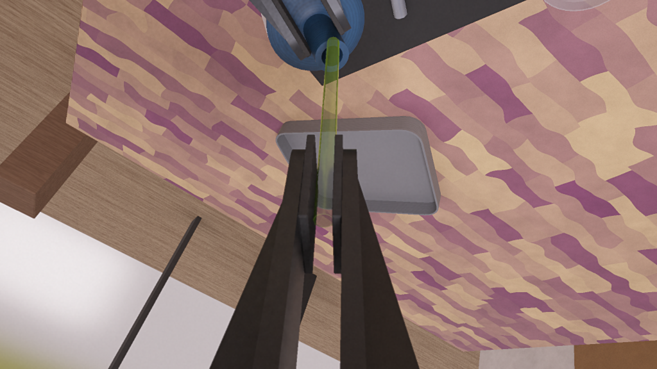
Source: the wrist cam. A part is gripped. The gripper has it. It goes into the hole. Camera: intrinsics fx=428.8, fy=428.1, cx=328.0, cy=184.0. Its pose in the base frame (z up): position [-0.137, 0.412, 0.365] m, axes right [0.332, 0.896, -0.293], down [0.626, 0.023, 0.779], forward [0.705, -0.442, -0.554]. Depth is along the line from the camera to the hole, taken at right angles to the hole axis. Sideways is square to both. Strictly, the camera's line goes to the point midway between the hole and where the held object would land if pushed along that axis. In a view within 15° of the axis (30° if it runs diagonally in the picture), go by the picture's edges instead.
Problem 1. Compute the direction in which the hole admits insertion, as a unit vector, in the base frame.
[0.00, -0.53, -0.85]
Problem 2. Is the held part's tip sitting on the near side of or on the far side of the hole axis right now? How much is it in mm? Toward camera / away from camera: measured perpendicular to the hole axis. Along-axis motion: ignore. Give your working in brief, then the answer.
Leading end at (333, 43), hole at (332, 56)
Gap along the axis ≈ 3.9 mm
Pushed straight in, it lands at (331, 39)
Its miss has a component of 15.0 px to the near side
Scale that way ≈ 1.91 px/mm
Offset = 15.0 / 1.91 = 7.9 mm
Final answer: Near side, 7.9 mm
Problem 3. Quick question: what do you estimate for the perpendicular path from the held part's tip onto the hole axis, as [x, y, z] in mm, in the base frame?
[8.1, -2.1, 1.3]
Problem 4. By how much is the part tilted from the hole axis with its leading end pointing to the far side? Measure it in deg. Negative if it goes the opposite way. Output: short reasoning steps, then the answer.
Leading end at (333, 43)
50 mm back along its center line: (330, 102)
If it were straight, that would be at (364, 101)
The difference has a component of 12.6 px to the near side
At about 2.17 px/mm, that's 12.6 / 2.17 = 5.8 mm
Its tail end leans asin(5.8 / 50) = 7° that way, so its leading end points to the far side
Final answer: 7
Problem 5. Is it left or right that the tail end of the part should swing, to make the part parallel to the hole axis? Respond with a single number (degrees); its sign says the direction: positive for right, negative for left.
13
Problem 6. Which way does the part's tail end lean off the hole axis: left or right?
Left
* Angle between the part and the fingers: 0 degrees
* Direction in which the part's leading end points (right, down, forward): [0.03, -0.69, 0.73]
